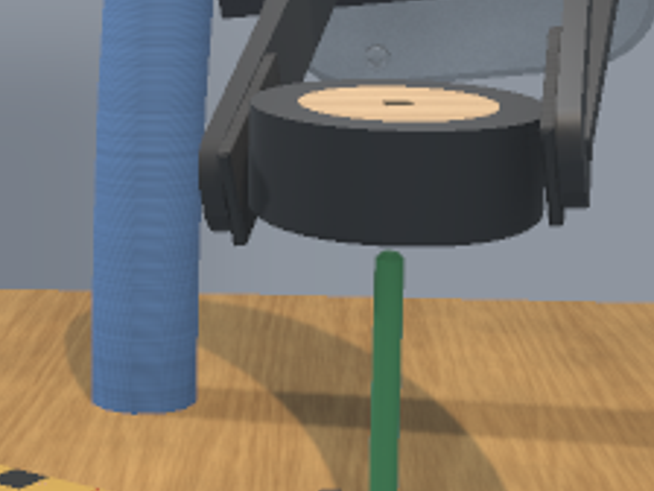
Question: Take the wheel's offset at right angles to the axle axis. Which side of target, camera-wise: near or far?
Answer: Near.

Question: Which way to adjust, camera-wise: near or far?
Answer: Far.

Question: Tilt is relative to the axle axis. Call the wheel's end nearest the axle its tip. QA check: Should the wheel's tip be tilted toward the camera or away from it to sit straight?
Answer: The tip should be tilted 4° toward the camera.
